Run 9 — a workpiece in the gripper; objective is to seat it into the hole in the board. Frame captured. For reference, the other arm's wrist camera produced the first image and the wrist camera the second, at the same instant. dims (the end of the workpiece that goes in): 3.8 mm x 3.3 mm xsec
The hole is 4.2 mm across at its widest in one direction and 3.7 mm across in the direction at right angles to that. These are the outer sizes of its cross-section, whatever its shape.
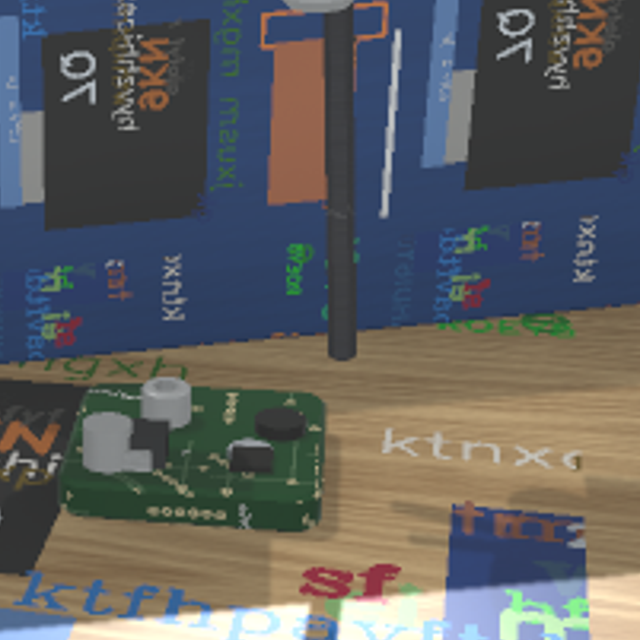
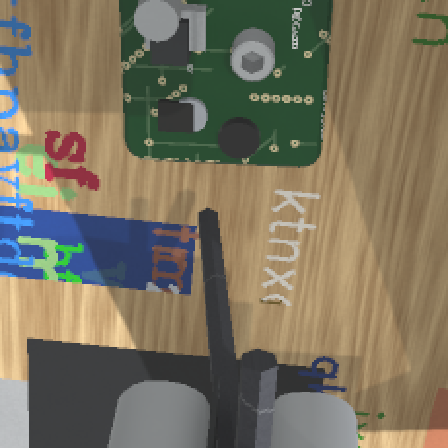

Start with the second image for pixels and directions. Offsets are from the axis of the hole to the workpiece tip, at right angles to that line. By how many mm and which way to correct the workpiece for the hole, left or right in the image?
4.2 mm right

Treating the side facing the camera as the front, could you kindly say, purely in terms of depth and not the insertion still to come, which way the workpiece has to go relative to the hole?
Toward the front

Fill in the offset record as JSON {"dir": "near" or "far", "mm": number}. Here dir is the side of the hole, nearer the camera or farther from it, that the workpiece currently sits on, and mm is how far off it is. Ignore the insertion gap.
{"dir": "far", "mm": 25.2}

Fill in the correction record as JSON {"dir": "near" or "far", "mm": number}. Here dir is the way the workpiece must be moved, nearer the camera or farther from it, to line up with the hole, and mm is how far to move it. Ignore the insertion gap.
{"dir": "near", "mm": 25.2}

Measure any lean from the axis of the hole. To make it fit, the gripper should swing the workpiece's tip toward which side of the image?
Right

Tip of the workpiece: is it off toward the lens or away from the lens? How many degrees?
Away from the lens, 5°
